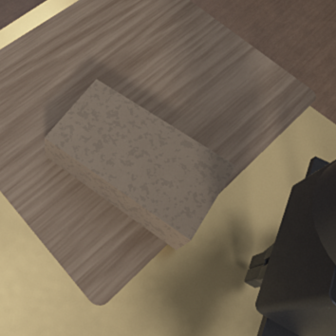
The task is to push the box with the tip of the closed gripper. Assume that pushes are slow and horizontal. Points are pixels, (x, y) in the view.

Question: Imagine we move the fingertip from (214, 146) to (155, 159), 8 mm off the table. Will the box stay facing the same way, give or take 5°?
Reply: No.
